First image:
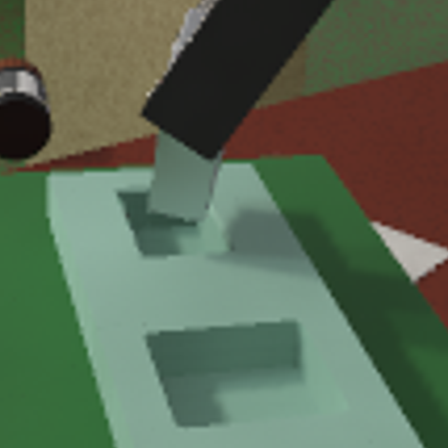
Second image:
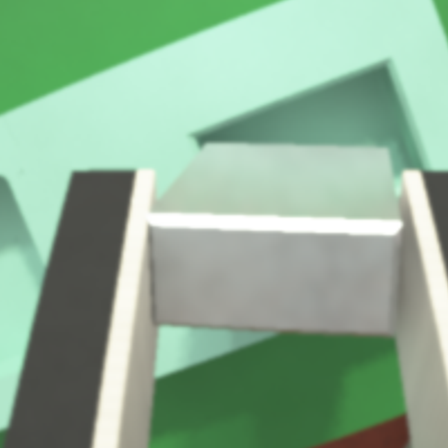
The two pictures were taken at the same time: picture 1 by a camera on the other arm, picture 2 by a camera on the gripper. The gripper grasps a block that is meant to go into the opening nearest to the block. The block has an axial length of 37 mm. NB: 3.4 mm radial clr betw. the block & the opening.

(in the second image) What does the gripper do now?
Tilt the block's back end 8 degrees to the right and 7 degrees toward the top of the picture, pivoting on its leading end. Turn it 21 degrees anticlockwise, as seen from its back end. Move the block 3.2 mm to the right and 3.1 mm toward the top of the picture. Then slide it straight in.
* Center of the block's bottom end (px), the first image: (185, 186)
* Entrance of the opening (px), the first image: (172, 218)
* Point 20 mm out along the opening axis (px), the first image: (175, 138)
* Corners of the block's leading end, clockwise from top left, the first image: (170, 152), (217, 162), (201, 222), (151, 212)
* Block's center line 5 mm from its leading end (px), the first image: (188, 167)
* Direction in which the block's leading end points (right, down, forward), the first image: [-0.14, 0.79, 0.60]
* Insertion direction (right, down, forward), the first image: [-0.04, 0.88, 0.48]
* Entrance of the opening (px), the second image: (313, 157)
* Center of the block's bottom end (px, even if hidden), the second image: (296, 186)
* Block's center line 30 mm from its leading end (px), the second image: (277, 255)
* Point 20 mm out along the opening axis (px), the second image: (325, 174)
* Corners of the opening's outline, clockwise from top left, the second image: (194, 138), (388, 64), (428, 177), (238, 249)
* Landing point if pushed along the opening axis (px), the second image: (292, 176)
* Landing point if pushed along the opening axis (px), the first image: (184, 226)
